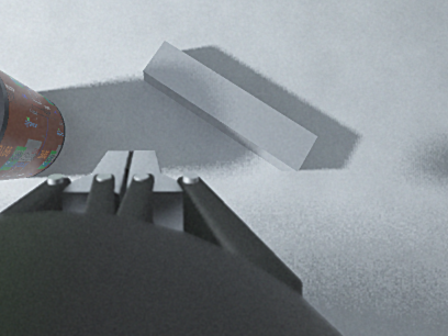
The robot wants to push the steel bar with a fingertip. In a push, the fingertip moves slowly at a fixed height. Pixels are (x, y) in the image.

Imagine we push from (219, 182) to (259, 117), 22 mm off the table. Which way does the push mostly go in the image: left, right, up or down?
up

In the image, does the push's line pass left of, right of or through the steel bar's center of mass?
Right of it

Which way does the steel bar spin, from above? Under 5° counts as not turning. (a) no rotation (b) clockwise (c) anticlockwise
c
